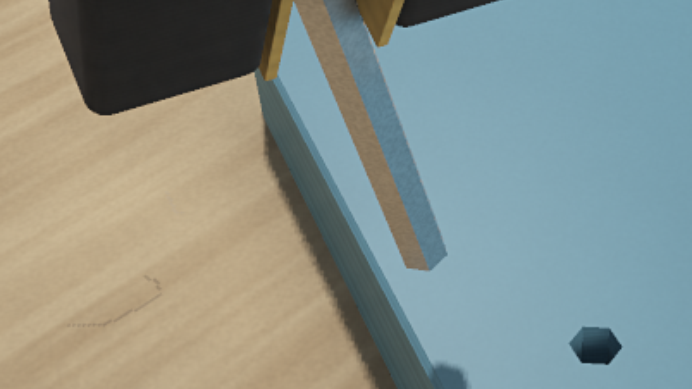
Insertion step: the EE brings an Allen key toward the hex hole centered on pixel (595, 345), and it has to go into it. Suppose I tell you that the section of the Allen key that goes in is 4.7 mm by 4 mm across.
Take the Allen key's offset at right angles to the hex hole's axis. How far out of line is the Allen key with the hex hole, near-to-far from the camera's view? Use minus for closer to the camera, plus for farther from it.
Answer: +3.3 mm
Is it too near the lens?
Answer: No
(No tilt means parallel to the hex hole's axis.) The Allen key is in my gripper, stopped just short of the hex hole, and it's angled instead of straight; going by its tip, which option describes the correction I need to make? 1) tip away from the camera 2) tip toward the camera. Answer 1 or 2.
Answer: 2
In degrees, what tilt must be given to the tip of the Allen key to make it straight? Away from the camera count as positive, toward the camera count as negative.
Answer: -10.4°
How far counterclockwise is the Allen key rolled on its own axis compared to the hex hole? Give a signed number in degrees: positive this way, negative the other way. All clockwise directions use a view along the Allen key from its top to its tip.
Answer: -10.5
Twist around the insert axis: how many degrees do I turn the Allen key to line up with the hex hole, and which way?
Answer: 10.5°, counterclockwise
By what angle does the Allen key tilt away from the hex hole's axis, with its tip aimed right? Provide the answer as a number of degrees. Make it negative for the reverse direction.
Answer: +8.3
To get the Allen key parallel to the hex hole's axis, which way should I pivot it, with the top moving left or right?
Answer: Right
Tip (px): (424, 253)
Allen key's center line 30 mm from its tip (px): (339, 36)
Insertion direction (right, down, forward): [0.04, 0.74, 0.67]
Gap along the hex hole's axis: 9.8 mm
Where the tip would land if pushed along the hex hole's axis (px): (430, 320)
